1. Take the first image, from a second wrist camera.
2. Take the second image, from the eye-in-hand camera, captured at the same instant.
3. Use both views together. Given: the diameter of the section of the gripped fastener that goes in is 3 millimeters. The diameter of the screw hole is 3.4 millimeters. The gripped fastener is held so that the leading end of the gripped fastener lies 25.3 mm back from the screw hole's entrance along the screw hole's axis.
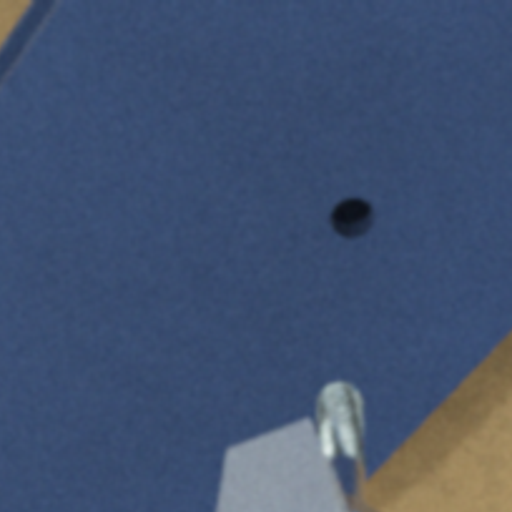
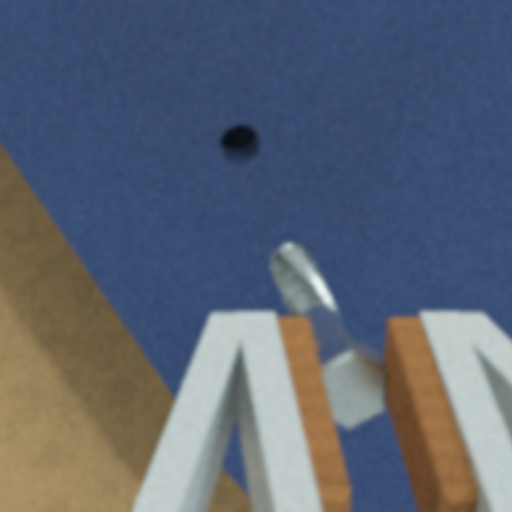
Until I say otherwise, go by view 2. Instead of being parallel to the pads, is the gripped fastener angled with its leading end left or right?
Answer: left

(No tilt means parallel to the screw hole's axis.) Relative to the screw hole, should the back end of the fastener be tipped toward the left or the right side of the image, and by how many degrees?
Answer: Toward the left side, 2 degrees

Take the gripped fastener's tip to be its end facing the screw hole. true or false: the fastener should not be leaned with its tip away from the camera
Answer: true

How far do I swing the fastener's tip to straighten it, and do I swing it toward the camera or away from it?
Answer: 2°, toward the camera

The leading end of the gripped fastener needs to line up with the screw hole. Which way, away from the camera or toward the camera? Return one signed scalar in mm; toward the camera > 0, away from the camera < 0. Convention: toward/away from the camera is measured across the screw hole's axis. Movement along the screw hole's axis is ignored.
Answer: -2.8

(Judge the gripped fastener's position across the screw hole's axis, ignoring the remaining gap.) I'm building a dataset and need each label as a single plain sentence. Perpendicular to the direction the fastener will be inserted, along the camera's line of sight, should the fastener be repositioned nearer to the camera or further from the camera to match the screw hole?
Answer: It should be repositioned further from the camera.
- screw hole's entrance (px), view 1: (352, 218)
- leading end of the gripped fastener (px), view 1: (339, 400)
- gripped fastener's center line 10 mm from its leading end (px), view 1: (341, 480)
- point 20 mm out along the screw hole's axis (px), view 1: (373, 344)
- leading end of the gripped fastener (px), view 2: (291, 262)
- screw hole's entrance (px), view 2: (239, 144)
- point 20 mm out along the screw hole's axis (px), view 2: (280, 262)
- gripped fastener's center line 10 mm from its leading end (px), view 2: (322, 331)
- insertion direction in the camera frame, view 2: [-0.03, -0.29, 0.96]
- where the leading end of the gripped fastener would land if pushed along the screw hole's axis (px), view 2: (238, 111)
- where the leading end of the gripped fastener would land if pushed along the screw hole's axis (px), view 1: (318, 233)
